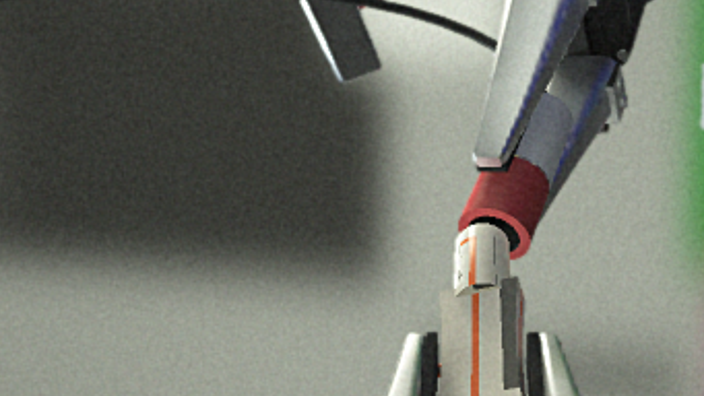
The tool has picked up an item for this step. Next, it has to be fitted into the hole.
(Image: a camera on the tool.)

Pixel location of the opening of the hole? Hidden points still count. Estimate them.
(493, 235)
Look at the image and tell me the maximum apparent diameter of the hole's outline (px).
54 px
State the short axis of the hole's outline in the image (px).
34 px
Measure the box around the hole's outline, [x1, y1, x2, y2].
[468, 215, 519, 253]
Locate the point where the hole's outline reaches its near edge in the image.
(500, 218)
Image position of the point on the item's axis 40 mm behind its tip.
(482, 357)
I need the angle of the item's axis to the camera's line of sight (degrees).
38°
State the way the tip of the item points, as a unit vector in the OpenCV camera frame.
[0.00, -0.54, 0.84]
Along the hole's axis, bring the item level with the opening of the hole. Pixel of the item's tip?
(493, 217)
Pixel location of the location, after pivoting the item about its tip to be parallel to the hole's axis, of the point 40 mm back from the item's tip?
(429, 373)
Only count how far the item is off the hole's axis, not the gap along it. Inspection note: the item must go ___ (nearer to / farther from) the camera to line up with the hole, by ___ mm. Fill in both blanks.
Farther from, 7.1 mm
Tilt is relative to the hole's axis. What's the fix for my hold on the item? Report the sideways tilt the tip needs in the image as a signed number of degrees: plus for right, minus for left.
14°
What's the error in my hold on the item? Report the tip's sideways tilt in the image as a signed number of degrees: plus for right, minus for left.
-14°
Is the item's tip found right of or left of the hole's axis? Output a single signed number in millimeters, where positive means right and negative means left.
-2.0
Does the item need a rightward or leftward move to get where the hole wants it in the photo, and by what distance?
Rightward, 2.0 mm
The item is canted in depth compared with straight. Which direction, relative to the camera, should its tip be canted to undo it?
Toward the camera
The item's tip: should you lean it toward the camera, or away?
toward
